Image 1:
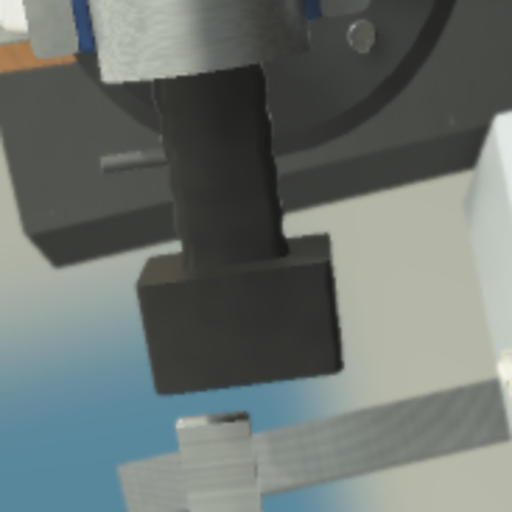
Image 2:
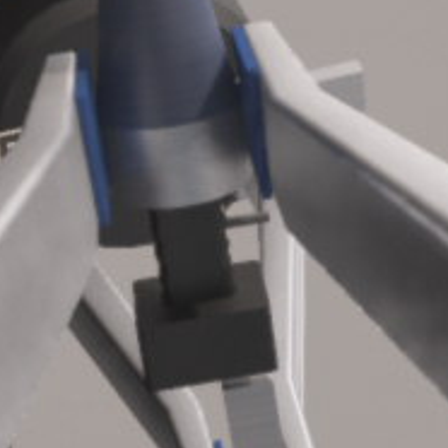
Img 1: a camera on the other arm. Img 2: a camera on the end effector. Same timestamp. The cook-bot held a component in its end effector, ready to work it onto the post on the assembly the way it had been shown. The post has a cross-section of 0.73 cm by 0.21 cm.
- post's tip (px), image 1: (212, 416)
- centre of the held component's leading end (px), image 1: (251, 366)
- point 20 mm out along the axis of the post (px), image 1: (181, 207)
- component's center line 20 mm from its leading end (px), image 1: (219, 151)
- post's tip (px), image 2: (246, 378)
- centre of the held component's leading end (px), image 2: (209, 357)
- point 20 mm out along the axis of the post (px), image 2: (225, 256)
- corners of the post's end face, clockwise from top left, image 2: (224, 380), (267, 372), (268, 376), (224, 385)
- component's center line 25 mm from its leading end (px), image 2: (183, 197)
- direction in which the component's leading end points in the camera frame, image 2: [0.13, 0.92, 0.36]
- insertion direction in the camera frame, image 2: [0.15, 0.91, 0.38]
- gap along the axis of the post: 4.5 mm
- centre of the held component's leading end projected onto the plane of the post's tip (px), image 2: (214, 383)
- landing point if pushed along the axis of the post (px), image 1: (257, 411)
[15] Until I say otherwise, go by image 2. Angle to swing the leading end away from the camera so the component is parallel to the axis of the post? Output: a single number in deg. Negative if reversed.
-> 1
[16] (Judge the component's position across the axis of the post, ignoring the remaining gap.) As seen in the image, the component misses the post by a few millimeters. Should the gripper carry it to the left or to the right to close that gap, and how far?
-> To the right, 4.6 mm
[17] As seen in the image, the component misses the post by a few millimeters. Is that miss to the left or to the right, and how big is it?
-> To the left, 4.6 mm
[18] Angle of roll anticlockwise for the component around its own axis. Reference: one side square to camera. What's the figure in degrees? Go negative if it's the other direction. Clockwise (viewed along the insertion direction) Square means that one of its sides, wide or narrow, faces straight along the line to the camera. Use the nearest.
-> 0
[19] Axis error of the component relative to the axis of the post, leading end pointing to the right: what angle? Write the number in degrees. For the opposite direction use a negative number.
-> -1
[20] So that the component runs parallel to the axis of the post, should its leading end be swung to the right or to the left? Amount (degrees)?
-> right, 1°
